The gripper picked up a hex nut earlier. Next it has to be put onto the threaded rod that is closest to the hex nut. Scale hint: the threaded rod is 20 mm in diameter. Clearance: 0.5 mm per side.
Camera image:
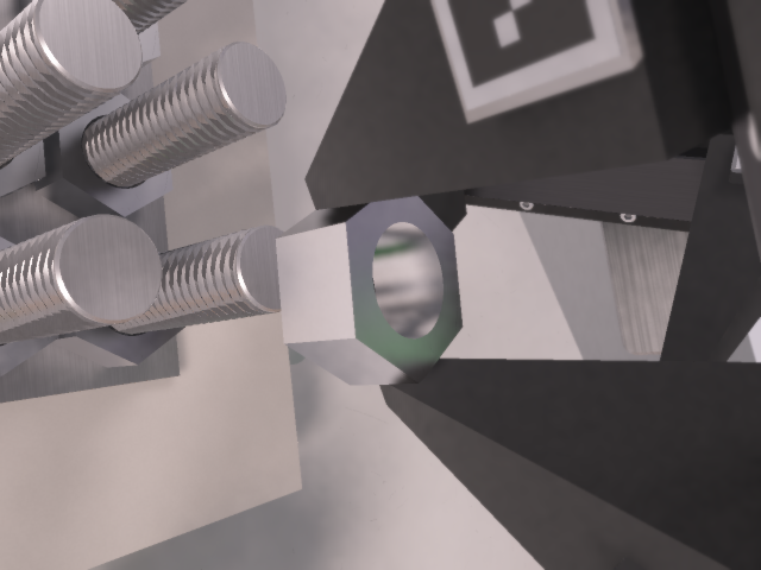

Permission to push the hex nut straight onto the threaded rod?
No. Shift the hex nut 7.0 mm up in the image and 2.6 mm farther from the camera. Then slide it straight on.
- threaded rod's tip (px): [273, 268]
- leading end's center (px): [340, 290]
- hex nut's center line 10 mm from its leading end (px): [380, 284]
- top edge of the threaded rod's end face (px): [265, 227]
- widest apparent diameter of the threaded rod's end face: 83 px
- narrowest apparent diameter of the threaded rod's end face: 63 px
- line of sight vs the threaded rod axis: 42 degrees
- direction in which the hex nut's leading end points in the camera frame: [-0.78, 0.11, 0.62]
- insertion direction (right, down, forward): [-0.78, 0.12, 0.62]
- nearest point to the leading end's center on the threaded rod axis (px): [342, 253]
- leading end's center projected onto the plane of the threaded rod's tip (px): [271, 301]
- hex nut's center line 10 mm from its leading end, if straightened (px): [380, 283]
